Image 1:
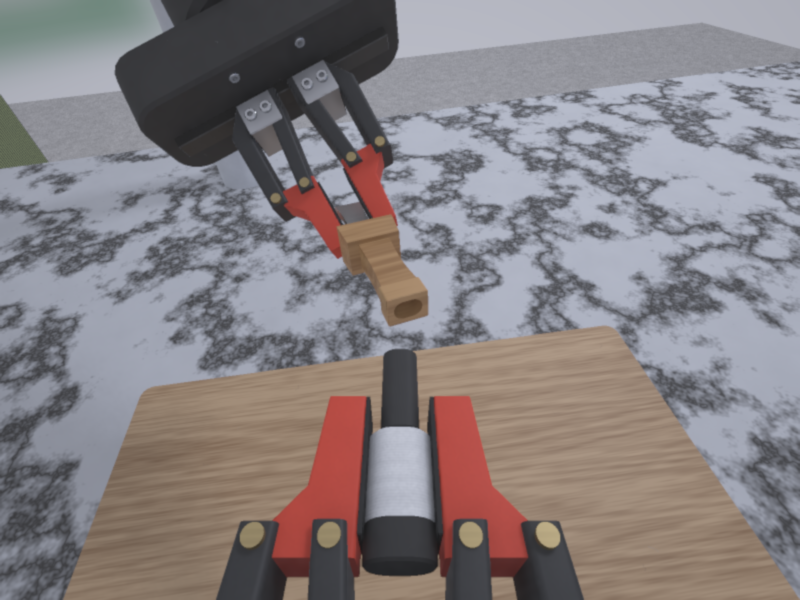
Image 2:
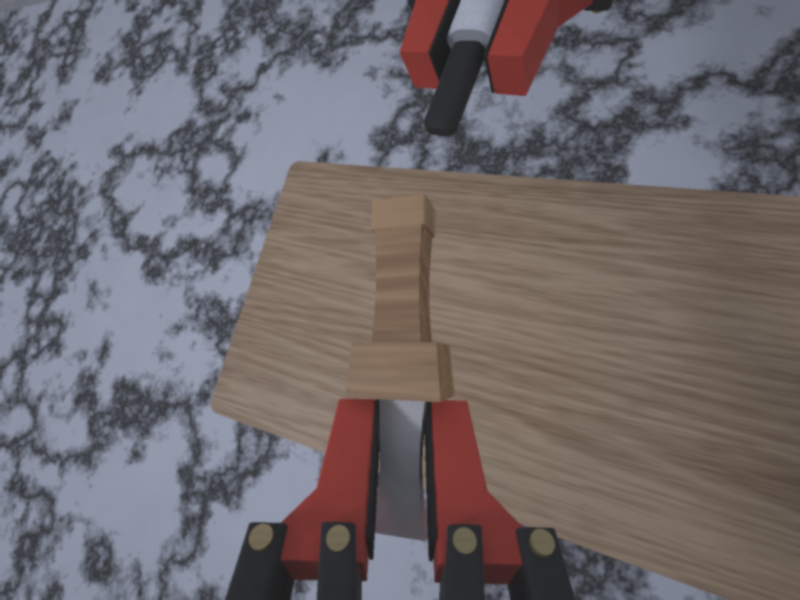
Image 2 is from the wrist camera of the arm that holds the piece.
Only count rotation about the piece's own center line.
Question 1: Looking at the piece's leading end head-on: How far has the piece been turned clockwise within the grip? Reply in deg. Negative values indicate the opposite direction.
18
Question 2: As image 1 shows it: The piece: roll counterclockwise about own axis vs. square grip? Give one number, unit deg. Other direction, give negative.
-18
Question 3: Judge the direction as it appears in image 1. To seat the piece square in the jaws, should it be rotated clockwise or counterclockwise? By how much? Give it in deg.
counterclockwise, 18°
